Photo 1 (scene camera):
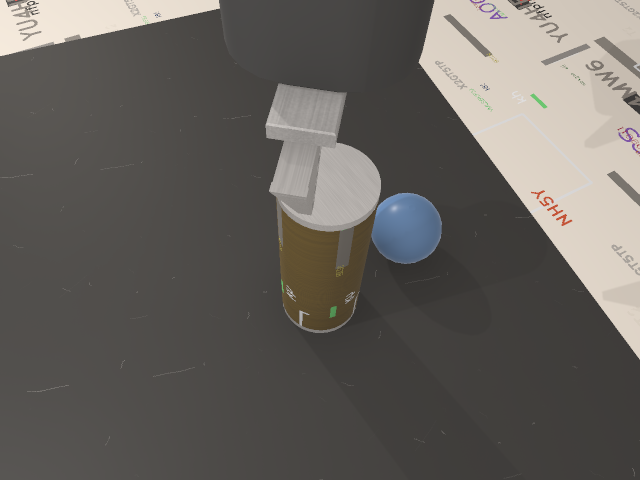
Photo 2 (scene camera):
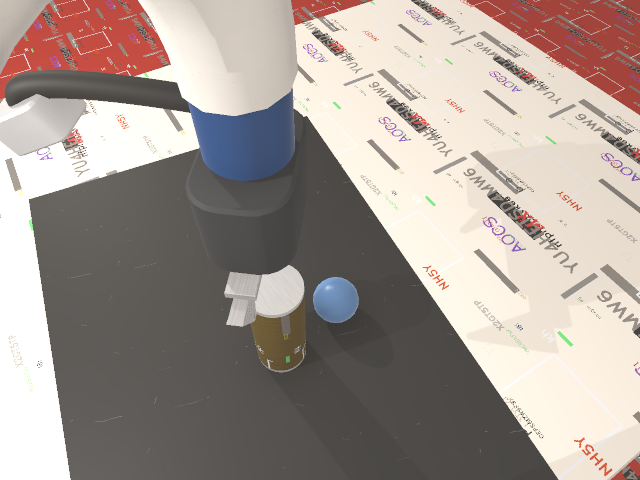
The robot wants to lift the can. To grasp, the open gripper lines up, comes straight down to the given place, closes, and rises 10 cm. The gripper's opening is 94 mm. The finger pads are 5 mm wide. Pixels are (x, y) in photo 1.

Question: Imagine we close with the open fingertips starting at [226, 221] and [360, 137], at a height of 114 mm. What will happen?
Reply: It slips out as the fingers close.
